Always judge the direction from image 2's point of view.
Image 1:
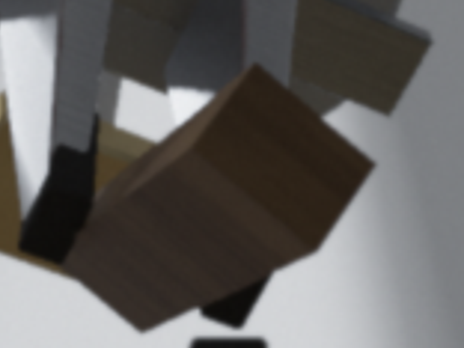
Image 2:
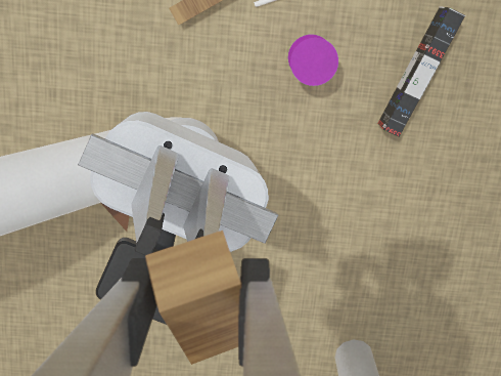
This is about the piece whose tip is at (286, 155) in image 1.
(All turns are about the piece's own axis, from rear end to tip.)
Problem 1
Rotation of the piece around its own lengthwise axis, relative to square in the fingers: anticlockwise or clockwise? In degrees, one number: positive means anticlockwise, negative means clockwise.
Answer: 20
